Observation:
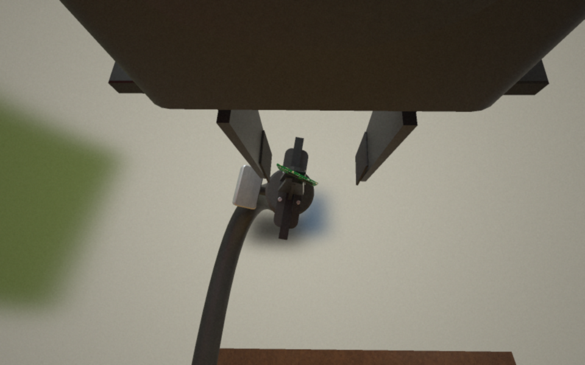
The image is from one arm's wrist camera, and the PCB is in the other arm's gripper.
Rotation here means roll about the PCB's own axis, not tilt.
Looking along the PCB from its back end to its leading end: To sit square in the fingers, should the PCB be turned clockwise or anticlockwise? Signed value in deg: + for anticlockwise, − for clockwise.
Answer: -16
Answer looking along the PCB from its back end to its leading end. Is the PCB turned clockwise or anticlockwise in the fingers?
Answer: anticlockwise
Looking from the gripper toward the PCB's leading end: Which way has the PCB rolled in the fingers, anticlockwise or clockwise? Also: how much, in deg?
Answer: anticlockwise, 16°
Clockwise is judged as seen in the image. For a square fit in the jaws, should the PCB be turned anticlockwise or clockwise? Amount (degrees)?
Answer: anticlockwise, 16°
